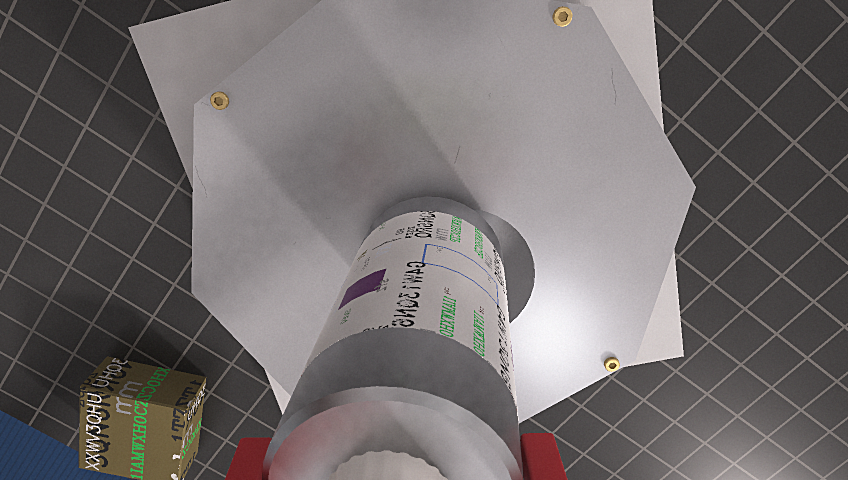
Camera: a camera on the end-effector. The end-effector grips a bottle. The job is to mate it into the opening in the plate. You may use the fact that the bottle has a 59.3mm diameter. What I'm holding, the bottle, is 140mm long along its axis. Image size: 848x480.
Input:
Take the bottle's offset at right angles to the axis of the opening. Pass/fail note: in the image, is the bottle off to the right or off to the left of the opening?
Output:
Off to the left
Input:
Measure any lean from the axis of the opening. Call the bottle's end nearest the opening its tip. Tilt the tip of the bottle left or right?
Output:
Left
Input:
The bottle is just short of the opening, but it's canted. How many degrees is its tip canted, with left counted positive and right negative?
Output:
-3°
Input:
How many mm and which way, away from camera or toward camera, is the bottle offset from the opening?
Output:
8 mm toward the camera.
